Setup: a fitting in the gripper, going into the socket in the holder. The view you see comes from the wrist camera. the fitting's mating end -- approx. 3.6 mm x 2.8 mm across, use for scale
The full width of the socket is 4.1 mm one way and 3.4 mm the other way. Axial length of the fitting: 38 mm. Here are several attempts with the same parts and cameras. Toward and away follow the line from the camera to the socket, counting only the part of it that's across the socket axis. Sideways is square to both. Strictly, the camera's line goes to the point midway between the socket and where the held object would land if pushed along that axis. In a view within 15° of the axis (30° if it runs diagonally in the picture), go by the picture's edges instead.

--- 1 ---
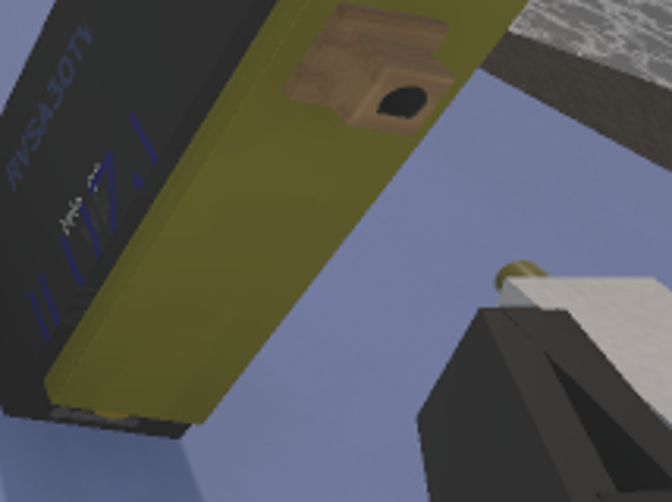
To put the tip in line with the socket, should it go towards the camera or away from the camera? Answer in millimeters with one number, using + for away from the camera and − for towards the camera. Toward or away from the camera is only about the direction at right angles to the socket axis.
-2.2
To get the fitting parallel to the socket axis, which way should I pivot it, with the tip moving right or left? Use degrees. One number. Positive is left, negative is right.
-8
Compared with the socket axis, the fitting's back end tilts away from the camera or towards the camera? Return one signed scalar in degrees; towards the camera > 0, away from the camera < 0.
+9
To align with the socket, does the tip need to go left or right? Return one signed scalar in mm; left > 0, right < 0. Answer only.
-1.9
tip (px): (516, 277)

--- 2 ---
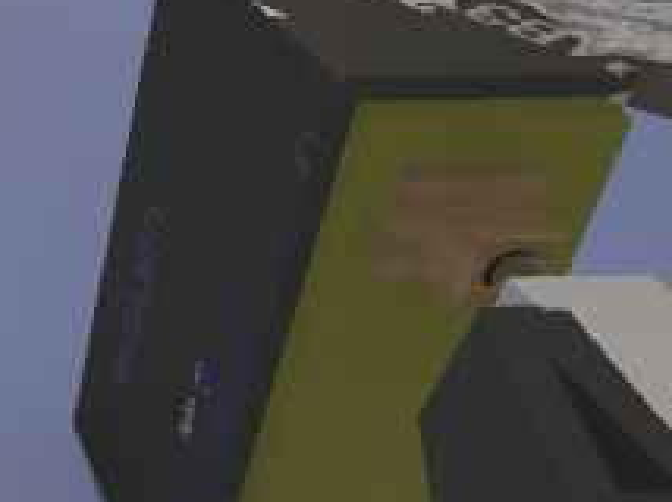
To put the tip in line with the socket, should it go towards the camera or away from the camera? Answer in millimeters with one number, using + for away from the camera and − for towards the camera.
-0.1
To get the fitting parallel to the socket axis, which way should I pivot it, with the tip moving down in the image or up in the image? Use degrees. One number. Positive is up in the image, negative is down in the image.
0
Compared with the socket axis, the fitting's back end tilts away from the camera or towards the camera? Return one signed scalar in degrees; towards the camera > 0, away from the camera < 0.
0
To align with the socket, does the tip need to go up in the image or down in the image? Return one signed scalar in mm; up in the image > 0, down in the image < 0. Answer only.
-0.2
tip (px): (514, 272)

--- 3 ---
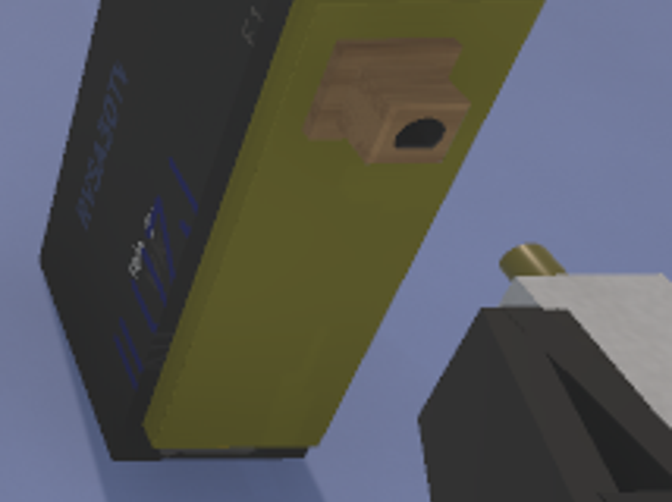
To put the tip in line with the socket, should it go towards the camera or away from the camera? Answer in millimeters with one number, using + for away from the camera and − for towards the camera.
0.0
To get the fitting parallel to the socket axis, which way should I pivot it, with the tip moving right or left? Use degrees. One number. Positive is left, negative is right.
0
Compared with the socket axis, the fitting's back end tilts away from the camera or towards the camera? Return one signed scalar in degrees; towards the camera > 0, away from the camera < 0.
0
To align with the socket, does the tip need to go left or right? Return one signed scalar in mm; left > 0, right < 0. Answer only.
0.0
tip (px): (522, 258)

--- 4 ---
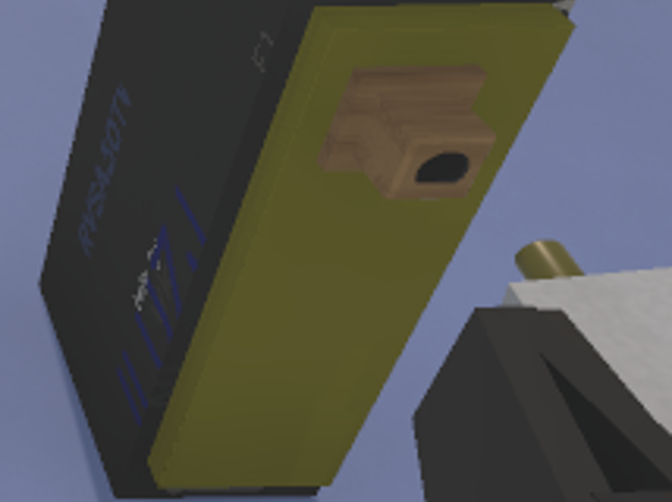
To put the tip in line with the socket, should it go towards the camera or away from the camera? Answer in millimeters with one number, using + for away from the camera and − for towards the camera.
-2.8
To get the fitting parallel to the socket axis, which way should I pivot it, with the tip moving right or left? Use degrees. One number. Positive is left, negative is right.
+5
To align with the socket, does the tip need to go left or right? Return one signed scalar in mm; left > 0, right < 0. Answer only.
+1.5
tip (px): (538, 254)

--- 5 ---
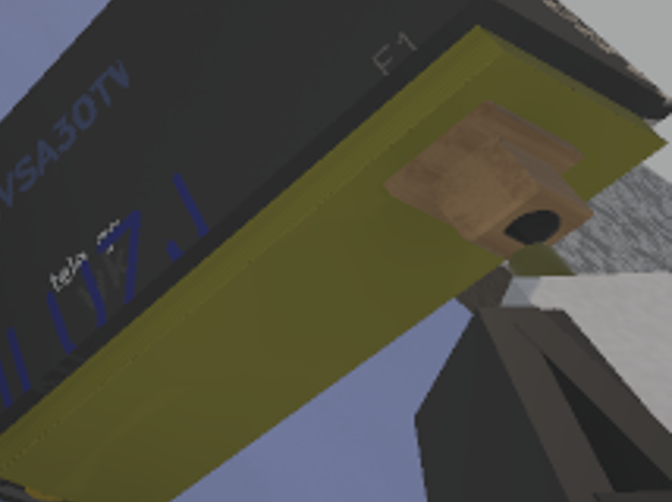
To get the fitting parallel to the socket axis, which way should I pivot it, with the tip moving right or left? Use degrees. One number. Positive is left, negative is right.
+1
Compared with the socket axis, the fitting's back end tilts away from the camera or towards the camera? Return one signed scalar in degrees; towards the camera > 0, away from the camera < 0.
+2
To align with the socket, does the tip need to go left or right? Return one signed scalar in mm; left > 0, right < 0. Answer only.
-1.4
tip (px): (531, 258)

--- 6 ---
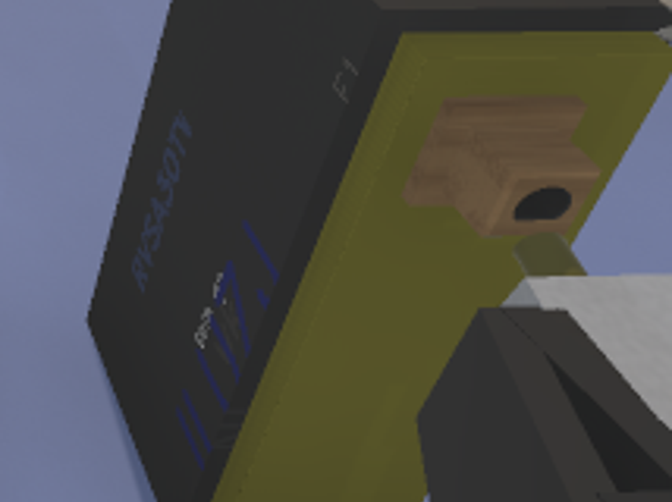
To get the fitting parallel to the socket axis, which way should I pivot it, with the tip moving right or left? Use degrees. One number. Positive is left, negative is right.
+9
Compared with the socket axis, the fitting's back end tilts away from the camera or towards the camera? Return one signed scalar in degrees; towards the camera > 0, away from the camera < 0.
-8
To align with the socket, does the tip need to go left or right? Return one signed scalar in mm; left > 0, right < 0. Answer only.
-2.1
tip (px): (537, 244)

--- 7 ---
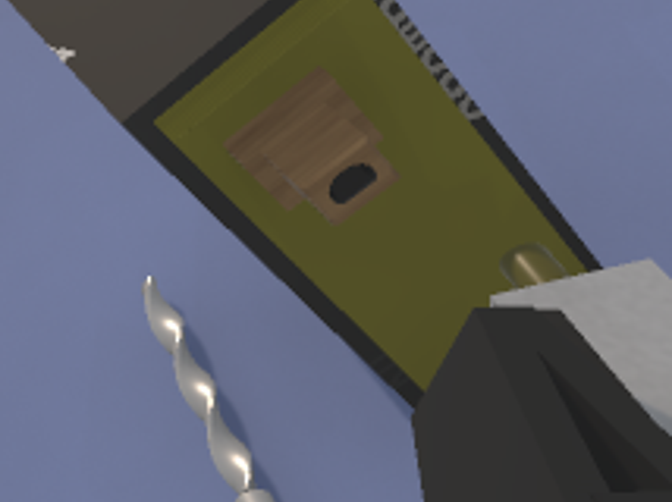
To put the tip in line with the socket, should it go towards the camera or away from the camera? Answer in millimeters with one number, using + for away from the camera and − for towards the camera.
-4.8
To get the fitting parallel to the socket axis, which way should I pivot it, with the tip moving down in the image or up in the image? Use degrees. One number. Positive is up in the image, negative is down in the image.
-10
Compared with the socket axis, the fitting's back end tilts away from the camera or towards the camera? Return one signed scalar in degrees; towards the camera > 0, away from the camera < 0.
+2
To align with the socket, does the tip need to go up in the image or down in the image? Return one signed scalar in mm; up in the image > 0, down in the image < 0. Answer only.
-4.2
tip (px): (522, 258)
